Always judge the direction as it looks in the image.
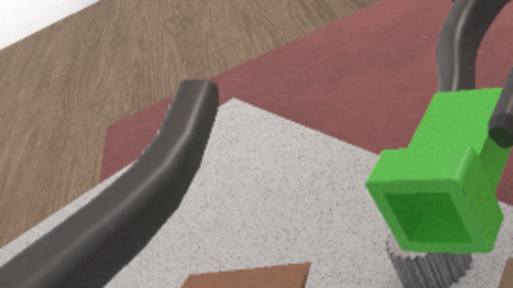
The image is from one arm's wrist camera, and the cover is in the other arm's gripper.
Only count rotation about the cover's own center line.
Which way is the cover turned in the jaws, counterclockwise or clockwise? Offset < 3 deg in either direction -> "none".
clockwise
